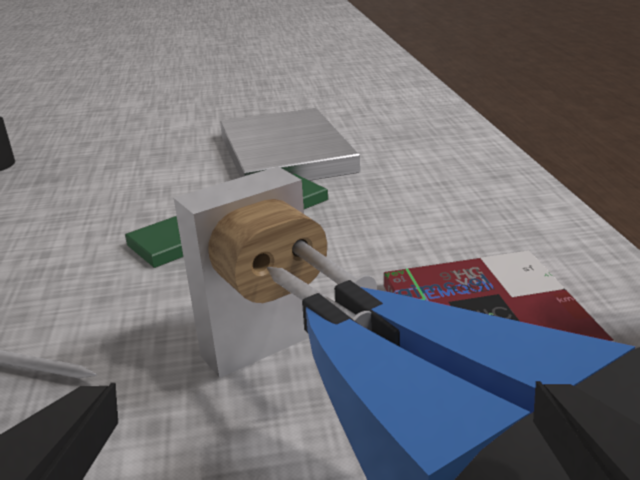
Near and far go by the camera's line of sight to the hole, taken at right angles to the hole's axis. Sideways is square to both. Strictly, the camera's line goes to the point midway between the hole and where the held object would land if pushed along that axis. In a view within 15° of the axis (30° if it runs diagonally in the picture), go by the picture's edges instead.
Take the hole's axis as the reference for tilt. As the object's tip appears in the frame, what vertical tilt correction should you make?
Tip tilted up

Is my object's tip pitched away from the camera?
Yes.

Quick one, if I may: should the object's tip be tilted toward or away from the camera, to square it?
Toward
